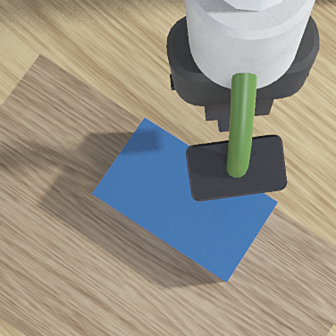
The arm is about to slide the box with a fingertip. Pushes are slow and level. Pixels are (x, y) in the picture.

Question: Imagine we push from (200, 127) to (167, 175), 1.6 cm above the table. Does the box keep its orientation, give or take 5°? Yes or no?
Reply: No
